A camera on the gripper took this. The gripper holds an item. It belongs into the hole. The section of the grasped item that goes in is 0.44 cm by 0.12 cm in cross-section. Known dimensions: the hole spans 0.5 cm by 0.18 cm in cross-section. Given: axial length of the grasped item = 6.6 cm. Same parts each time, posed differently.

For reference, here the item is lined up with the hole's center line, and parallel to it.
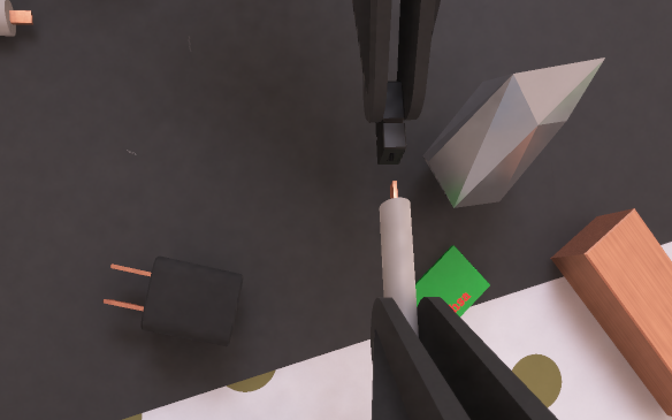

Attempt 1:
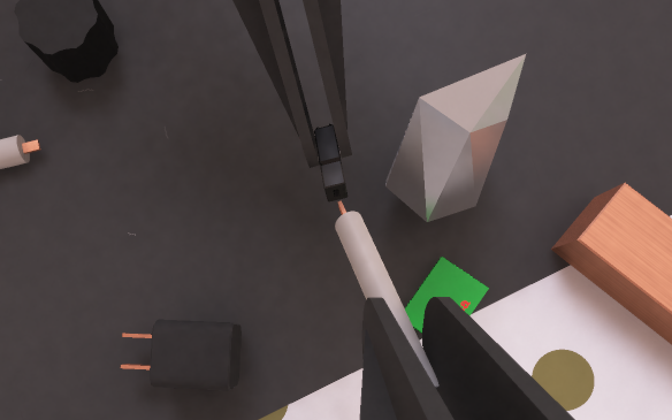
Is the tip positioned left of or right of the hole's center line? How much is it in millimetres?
1 mm right
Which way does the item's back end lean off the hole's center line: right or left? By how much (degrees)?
11° right

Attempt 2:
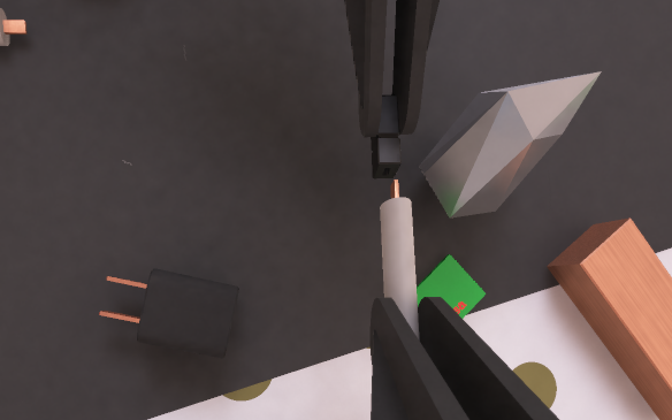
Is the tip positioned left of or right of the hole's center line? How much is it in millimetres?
2 mm right
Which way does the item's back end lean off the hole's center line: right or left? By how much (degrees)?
0°

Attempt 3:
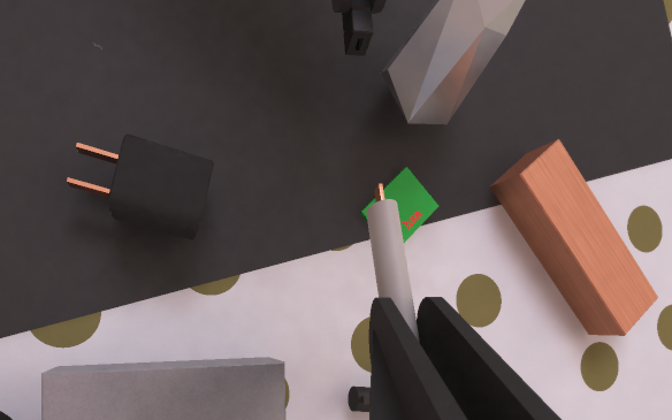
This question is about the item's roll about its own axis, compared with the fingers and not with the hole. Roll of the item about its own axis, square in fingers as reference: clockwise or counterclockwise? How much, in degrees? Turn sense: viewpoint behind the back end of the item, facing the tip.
8° clockwise
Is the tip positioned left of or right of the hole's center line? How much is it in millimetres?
2 mm right
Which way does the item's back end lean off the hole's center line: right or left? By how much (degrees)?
3° right
